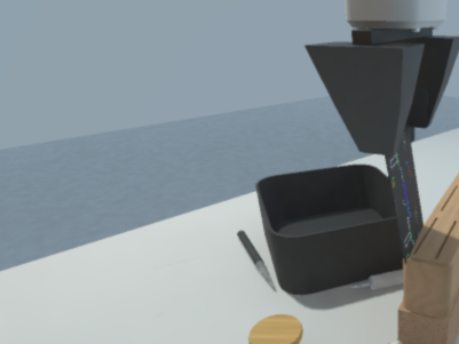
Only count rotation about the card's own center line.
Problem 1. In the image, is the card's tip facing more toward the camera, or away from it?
away

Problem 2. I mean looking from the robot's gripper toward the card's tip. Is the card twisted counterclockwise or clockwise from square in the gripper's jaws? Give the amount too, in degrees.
5.7 deg counterclockwise

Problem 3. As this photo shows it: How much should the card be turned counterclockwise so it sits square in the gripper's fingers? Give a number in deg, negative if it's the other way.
-5.7

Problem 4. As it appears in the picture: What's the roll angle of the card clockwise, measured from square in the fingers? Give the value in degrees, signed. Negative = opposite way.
-5.7

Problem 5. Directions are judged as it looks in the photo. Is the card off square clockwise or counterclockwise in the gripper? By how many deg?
5.7 deg counterclockwise
